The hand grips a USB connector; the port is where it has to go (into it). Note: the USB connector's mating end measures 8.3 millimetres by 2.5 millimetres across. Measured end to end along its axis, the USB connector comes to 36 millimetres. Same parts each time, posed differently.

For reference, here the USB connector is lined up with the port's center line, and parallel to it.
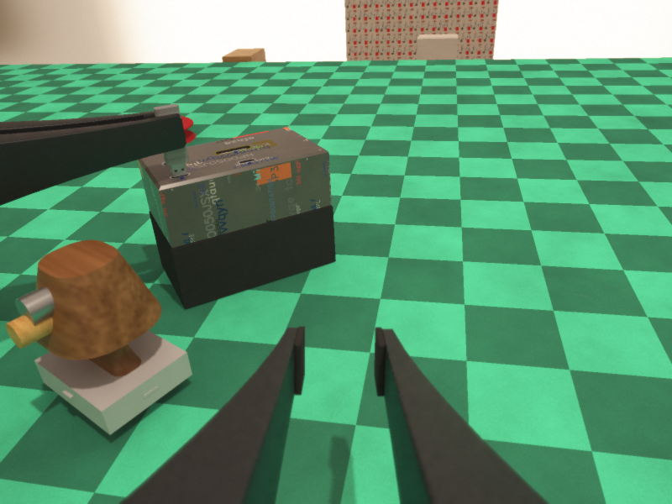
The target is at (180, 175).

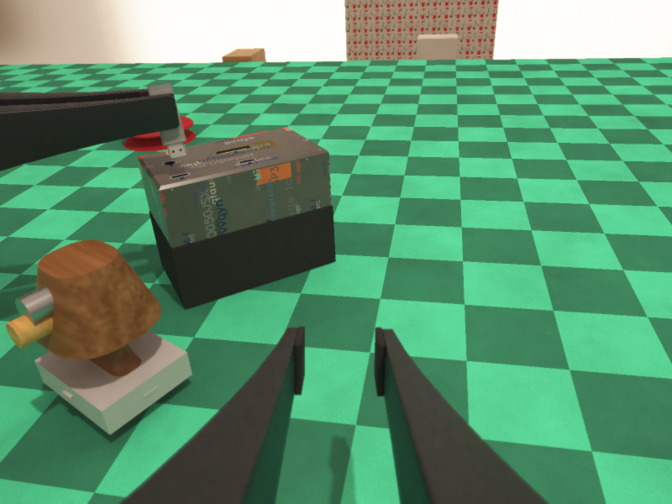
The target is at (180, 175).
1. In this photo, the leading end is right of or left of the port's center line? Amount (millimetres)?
right, 1.2 mm
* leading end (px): (178, 157)

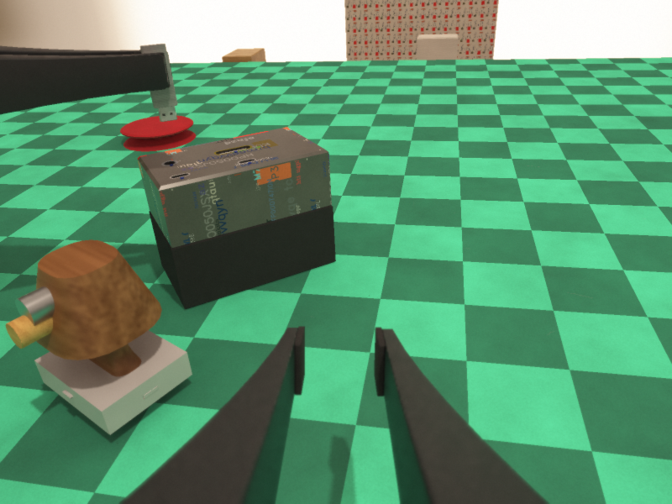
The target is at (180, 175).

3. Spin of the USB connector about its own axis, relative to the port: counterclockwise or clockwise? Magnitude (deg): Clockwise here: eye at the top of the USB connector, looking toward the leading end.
clockwise, 10°
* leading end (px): (168, 120)

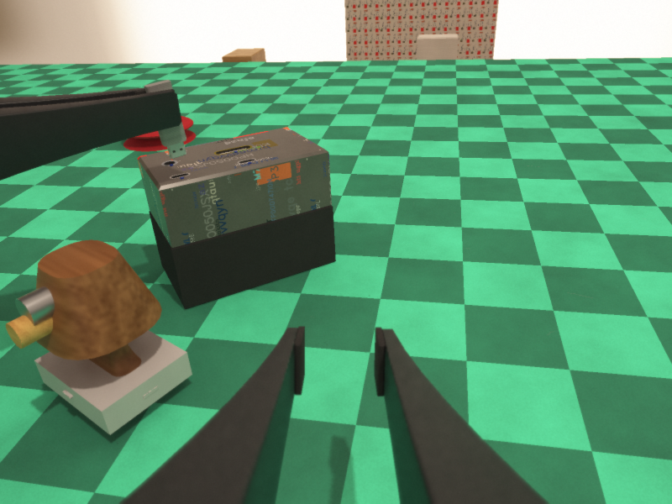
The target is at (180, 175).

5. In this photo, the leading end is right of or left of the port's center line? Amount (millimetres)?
right, 1.2 mm

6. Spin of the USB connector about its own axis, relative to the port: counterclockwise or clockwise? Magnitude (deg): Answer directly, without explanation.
counterclockwise, 4°
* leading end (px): (178, 156)

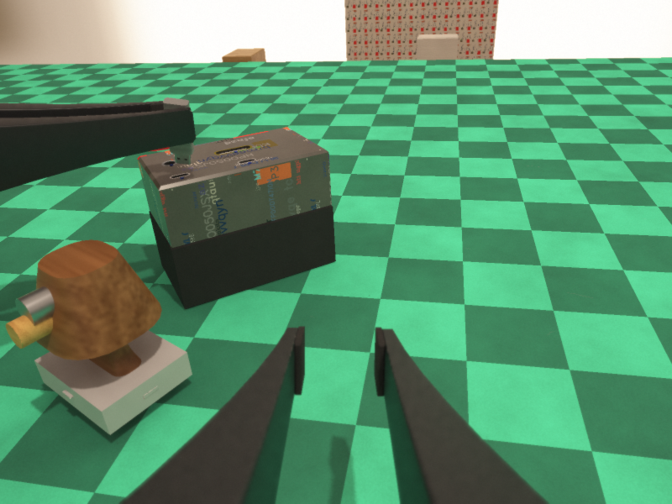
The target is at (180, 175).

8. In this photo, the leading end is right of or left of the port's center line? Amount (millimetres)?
right, 3.0 mm
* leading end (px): (183, 162)

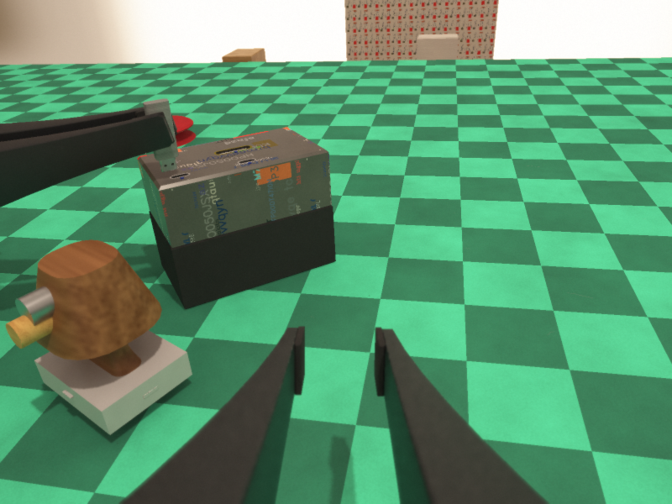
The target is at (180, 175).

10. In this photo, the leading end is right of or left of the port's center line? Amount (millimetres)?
left, 4.5 mm
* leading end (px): (169, 170)

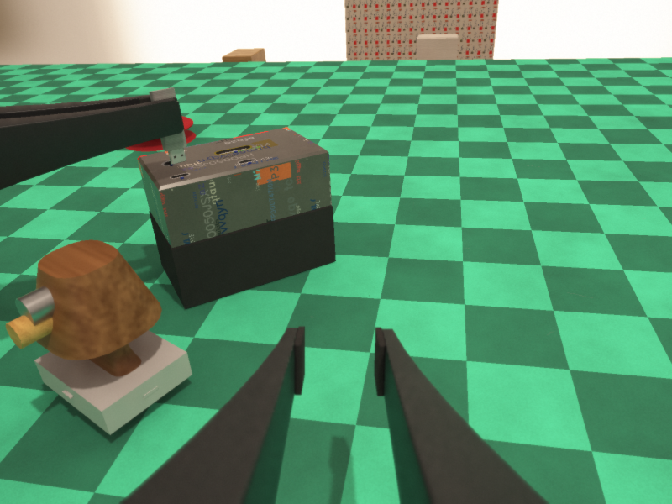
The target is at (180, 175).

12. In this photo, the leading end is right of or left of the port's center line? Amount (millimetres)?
right, 0.8 mm
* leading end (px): (179, 162)

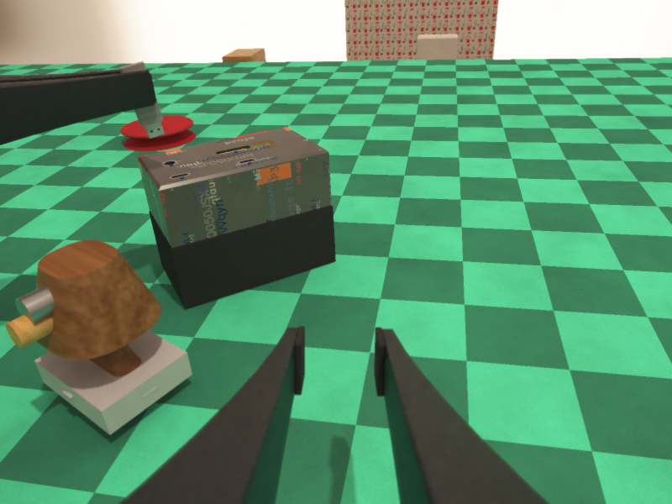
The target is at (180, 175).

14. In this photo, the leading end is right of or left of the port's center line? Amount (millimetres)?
left, 7.2 mm
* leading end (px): (156, 136)
